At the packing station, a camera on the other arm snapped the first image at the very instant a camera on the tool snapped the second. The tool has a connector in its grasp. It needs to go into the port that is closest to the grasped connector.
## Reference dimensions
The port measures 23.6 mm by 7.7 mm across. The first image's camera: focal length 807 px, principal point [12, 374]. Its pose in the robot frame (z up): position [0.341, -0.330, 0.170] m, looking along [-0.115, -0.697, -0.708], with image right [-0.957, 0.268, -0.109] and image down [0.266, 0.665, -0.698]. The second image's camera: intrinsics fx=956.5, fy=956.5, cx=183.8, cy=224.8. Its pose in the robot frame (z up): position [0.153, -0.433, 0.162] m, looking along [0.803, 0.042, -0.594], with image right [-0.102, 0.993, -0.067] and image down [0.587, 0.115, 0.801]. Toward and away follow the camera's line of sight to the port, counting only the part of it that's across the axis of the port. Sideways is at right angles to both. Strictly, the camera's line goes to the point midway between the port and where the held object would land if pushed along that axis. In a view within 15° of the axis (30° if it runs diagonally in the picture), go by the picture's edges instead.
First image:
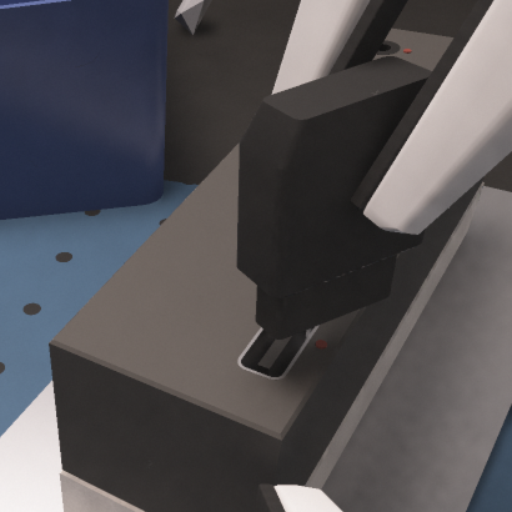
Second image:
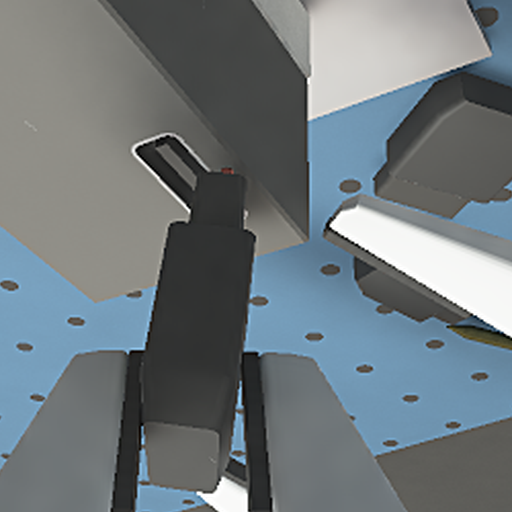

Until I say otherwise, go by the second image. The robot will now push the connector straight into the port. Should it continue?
No. Tilt the connector's tail end 5° right, pivoting on its tip. Roll it 32° counterclockwise, as seen from its tail end. Shift the connector 5 mm left and 3 mm to the far side. Then push it straight in.
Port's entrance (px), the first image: [285, 332]
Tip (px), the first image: [322, 308]
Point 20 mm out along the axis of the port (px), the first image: [301, 244]
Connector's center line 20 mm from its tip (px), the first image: [333, 207]
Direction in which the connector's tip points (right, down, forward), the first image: [0.16, 0.74, 0.65]
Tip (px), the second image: [220, 218]
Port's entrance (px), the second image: [191, 183]
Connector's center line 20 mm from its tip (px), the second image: [202, 330]
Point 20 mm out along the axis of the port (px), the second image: [183, 286]
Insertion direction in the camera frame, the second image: [0.07, -0.80, 0.59]
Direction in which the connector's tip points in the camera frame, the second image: [0.15, -0.81, 0.57]
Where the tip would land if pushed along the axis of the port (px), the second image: [222, 174]
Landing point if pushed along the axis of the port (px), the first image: [314, 344]
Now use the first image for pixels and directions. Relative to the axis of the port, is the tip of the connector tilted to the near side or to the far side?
Near side
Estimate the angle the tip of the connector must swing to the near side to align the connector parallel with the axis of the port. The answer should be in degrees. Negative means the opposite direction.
-3
